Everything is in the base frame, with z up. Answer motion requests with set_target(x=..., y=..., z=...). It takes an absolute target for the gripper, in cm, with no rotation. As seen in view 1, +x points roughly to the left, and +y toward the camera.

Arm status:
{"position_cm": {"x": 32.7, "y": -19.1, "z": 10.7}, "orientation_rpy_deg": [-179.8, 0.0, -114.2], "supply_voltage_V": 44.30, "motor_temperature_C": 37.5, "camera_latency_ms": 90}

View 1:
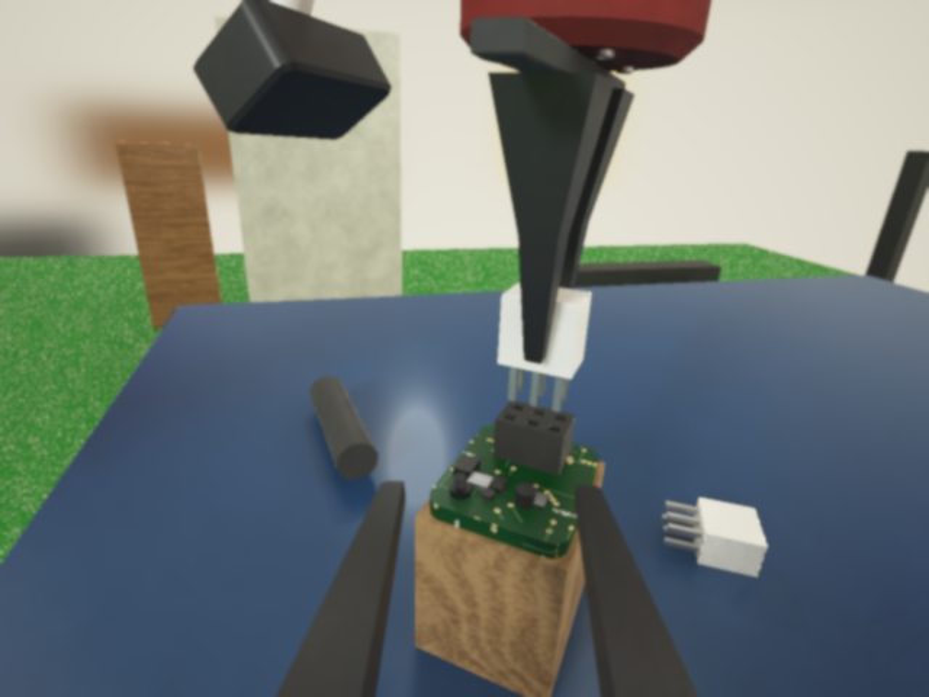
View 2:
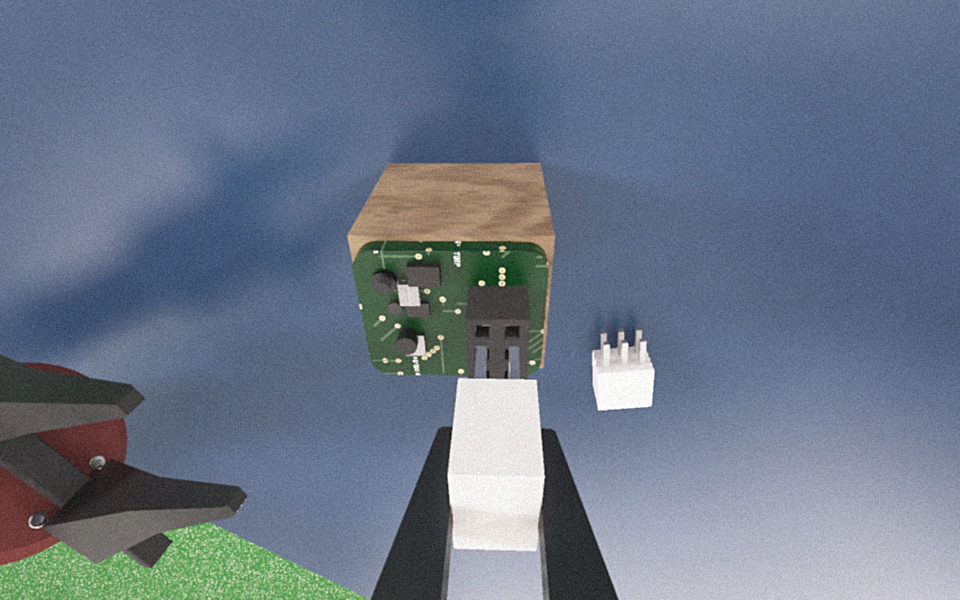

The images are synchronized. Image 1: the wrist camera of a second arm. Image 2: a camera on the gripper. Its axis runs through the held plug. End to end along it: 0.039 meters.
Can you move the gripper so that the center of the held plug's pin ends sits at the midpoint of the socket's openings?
set_target(x=32.7, y=-19.1, z=10.0)
